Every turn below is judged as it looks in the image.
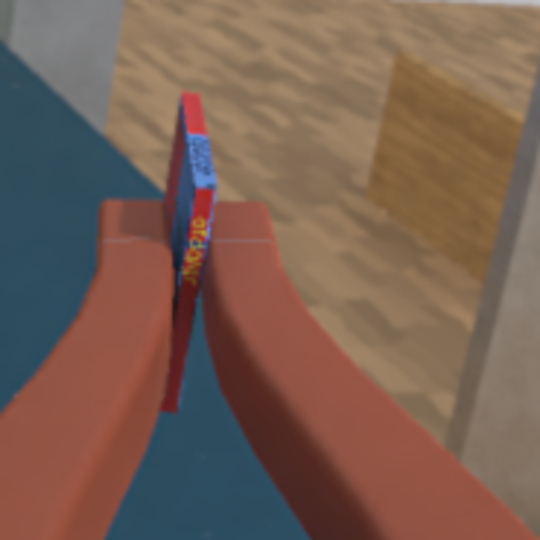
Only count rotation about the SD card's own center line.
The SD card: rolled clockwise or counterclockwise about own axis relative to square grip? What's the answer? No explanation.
Clockwise
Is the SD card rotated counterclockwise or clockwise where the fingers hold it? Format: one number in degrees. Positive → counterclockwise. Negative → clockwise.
-8
